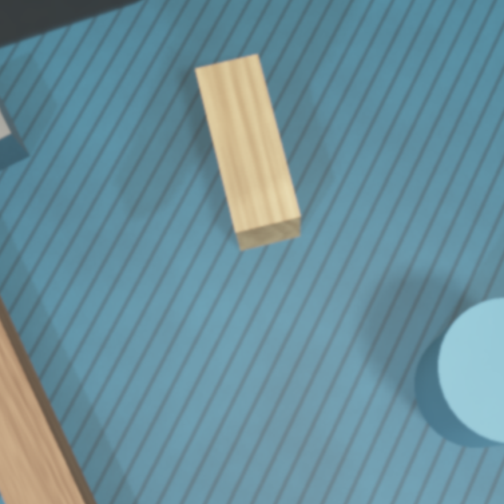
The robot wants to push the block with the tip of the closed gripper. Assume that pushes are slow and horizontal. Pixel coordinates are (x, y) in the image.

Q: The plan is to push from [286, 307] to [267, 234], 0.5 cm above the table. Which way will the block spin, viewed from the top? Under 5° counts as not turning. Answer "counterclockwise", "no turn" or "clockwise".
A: no turn
